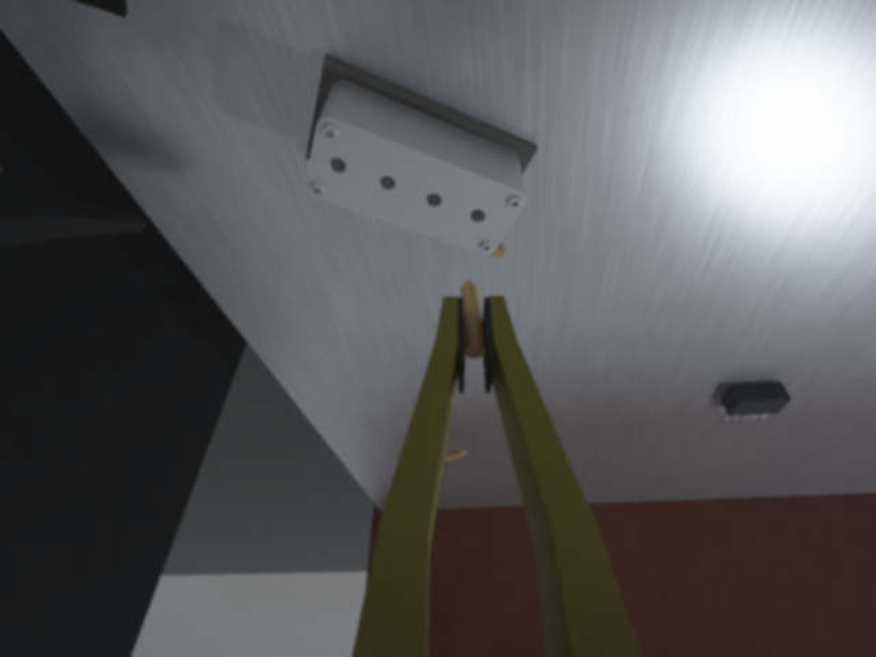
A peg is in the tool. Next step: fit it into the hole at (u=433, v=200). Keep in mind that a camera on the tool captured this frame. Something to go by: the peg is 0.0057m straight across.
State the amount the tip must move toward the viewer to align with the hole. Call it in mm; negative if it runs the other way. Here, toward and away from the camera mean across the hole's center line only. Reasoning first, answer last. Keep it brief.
Tip at (468, 282), hole at (433, 200)
Gap along the axis ≈ 66.3 mm
Pushed straight in, it lands at (462, 171)
Its miss has a component of 28.4 px toward the viewer
Scale that way ≈ 2.06 px/mm
Offset = 28.4 / 2.06 = 13.8 mm
So: -13.8

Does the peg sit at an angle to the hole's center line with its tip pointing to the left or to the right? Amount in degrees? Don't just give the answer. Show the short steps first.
Tip at (468, 282)
20 mm back along its center line: (472, 329)
If it were straight, that would be at (470, 330)
The difference has a component of 2.5 px to the right
At about 3.43 px/mm, that's 2.5 / 3.43 = 0.7 mm
Its rear end leans asin(0.7 / 20) = 2° that way, so its tip points to the left
So: 2° left

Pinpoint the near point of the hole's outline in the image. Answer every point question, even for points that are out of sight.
(433, 194)

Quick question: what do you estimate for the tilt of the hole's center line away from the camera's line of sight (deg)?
34

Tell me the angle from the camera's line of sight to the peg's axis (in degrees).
43
